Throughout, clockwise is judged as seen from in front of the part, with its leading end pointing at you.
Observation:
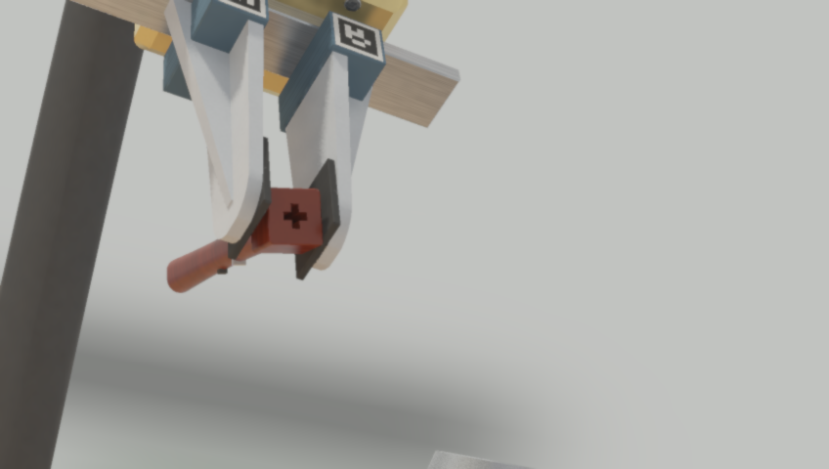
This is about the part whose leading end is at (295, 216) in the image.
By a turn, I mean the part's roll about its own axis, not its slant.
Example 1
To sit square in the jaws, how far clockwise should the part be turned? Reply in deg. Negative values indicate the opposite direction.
+16
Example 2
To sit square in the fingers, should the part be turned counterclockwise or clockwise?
clockwise
